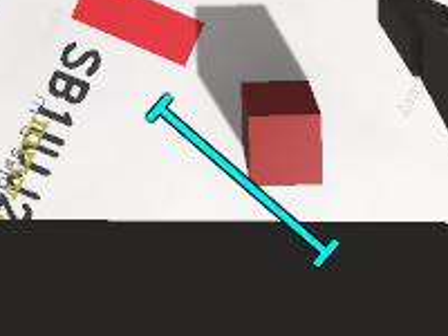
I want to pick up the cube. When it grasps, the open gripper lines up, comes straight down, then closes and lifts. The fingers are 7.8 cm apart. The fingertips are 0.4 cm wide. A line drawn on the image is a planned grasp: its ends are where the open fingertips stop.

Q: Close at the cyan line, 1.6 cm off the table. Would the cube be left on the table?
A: Yes
